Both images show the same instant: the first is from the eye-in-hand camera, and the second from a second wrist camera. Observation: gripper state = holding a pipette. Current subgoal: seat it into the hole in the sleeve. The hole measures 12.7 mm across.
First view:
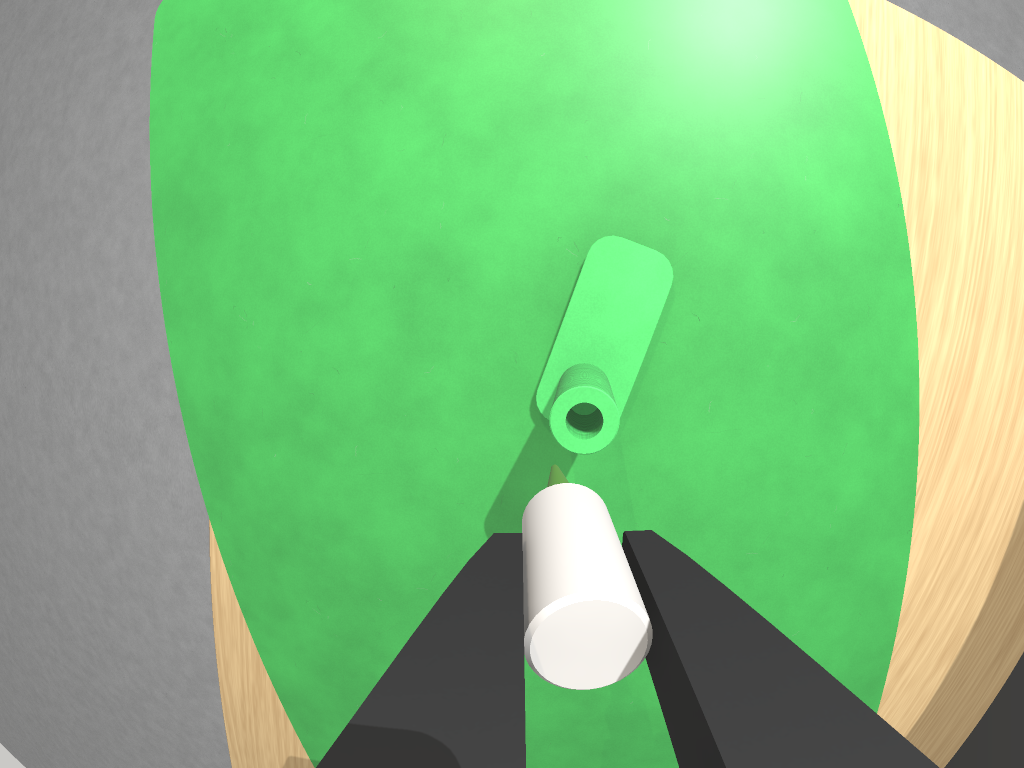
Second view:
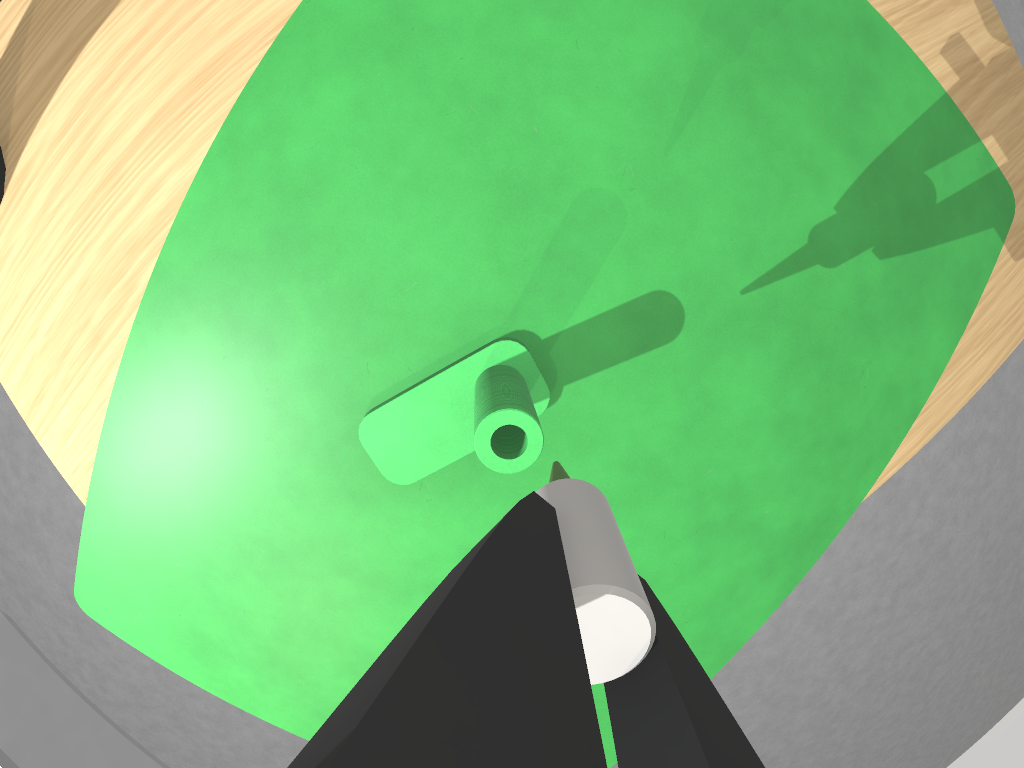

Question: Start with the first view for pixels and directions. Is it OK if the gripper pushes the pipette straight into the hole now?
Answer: No. Swing the pipette's back end 7 degrees left, pivoting on its leading end. Shift the pipette 9 mm right and 9 mm up in the image. Then slide it straight in.
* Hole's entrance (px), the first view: [584, 421]
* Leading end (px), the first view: [554, 468]
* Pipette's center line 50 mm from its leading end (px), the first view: [570, 546]
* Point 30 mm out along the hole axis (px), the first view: [584, 445]
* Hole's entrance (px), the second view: [509, 442]
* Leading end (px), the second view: [556, 464]
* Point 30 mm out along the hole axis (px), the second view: [515, 481]
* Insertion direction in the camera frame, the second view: [-0.08, -0.27, 0.96]
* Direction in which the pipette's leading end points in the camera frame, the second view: [0.00, -0.18, 0.98]
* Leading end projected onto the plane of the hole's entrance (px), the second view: [546, 437]
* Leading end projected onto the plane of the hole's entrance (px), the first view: [558, 447]
